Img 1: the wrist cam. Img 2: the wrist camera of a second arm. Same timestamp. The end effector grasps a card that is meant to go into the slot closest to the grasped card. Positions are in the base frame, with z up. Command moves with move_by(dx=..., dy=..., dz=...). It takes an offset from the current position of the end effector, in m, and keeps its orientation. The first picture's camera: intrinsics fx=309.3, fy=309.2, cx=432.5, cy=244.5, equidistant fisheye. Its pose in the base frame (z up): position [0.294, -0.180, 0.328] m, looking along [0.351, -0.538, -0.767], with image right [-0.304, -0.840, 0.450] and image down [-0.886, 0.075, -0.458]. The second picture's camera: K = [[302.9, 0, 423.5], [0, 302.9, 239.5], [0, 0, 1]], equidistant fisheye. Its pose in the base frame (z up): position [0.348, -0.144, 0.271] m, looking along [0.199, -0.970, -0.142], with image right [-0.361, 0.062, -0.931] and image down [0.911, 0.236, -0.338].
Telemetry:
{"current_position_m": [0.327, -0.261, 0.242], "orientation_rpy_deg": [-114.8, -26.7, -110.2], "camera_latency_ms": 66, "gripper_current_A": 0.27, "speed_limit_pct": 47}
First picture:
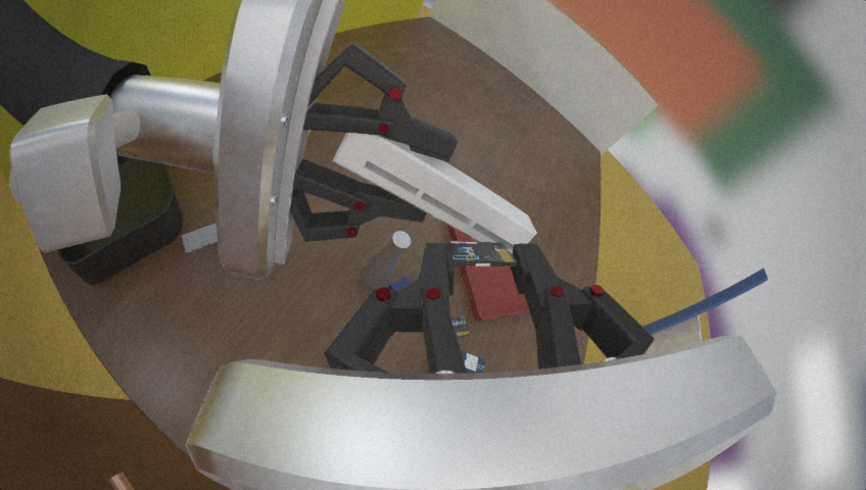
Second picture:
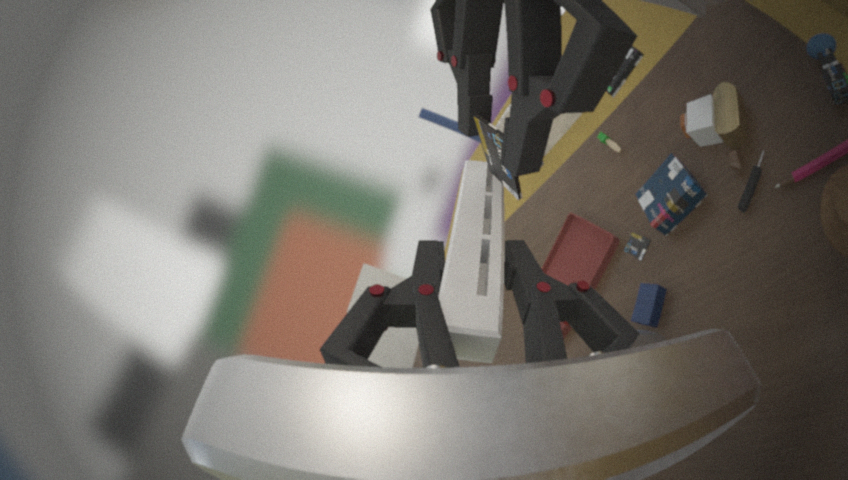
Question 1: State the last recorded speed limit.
47%
